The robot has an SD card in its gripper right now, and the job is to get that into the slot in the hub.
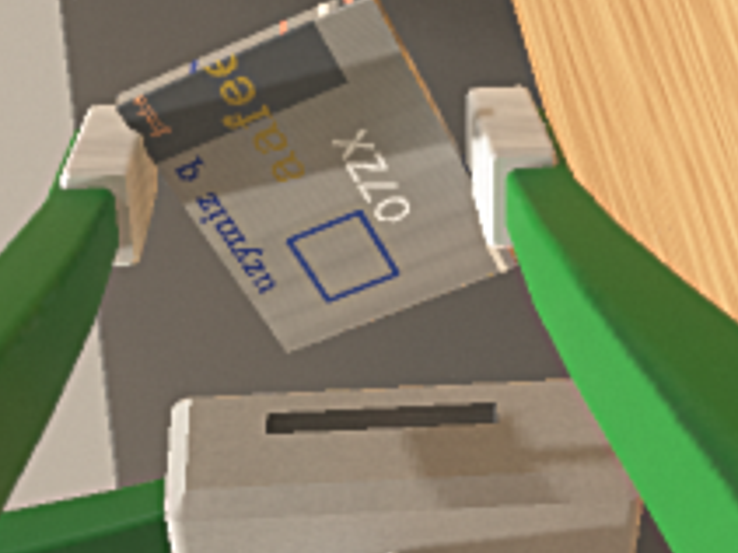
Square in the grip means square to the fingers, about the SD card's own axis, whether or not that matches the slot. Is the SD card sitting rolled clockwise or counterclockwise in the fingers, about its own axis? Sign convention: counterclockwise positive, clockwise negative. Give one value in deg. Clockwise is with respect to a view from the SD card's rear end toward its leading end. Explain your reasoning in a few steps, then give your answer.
Across its leading end, its midline runs from (288, 346) to (516, 260)
Square in the fingers, that would run from (288, 347) to (516, 259)
So it's rolled about 1° clockwise
=> -1

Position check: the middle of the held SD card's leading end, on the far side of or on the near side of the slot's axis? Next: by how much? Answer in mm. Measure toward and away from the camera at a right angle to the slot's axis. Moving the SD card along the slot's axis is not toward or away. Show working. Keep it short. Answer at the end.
Leading end at (400, 304), slot at (382, 418)
Gap along the axis ≈ 21.7 mm
Pushed straight in, it lands at (401, 453)
Its miss has a component of 35.3 px to the near side
Scale that way ≈ 7.17 px/mm
Offset = 35.3 / 7.17 = 4.9 mm
=> Near side, 4.9 mm

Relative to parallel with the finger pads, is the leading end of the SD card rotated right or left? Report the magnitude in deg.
Right, 24°

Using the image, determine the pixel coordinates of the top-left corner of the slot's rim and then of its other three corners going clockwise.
(266, 413), (495, 402), (499, 423), (266, 434)

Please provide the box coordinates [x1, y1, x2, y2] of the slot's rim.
[266, 402, 499, 434]

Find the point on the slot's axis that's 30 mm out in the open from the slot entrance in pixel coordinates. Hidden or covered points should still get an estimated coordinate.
(377, 204)

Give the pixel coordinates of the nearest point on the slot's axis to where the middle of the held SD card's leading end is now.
(379, 269)
